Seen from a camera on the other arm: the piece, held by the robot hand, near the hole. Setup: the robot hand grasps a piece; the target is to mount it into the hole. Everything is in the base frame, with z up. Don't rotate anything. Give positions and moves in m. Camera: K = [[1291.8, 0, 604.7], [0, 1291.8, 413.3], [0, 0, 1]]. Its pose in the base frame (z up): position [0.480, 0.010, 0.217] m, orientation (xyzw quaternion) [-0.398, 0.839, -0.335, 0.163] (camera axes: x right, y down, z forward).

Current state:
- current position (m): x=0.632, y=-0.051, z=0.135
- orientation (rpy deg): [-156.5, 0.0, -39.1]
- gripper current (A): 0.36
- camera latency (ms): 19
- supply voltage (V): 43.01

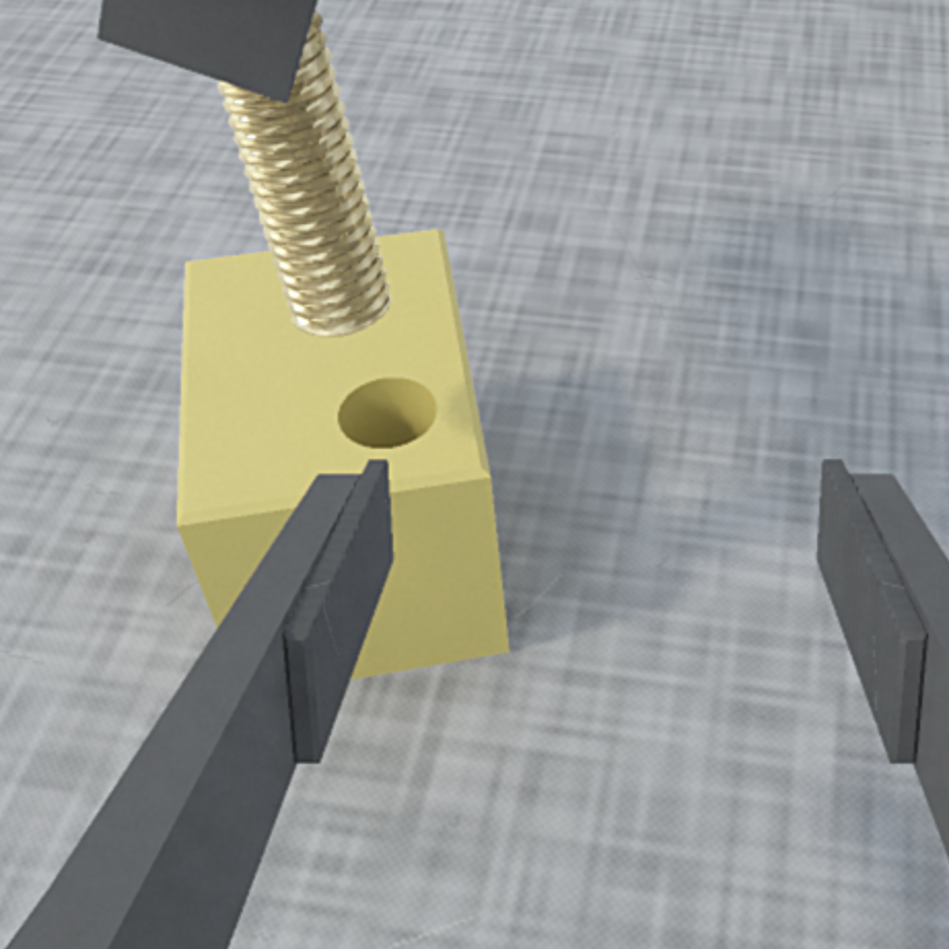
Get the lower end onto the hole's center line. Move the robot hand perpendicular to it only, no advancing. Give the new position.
x=0.635, y=-0.057, z=0.135
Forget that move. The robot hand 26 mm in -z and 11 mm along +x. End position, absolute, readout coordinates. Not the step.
x=0.643, y=-0.051, z=0.109
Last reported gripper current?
0.36 A
